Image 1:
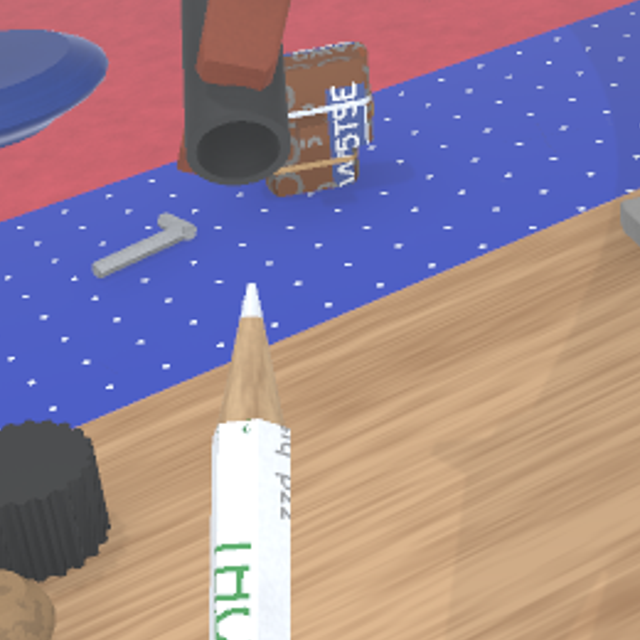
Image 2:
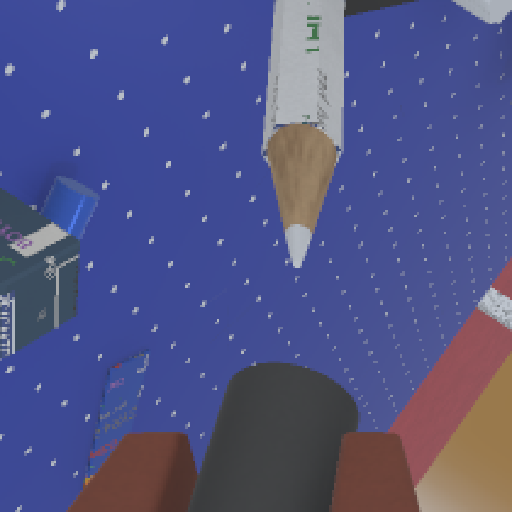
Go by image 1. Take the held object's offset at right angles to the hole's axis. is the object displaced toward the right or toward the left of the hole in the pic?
toward the right
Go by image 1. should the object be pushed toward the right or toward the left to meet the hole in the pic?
toward the left
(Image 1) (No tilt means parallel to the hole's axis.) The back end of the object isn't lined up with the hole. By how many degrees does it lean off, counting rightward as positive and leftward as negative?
-3.4°
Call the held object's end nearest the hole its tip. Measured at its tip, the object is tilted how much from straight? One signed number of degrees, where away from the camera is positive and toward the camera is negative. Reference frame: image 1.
-9.8°
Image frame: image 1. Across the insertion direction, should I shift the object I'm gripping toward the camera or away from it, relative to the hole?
I should shift it toward the camera.
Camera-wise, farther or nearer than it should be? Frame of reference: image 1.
Farther
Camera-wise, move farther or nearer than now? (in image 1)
Nearer
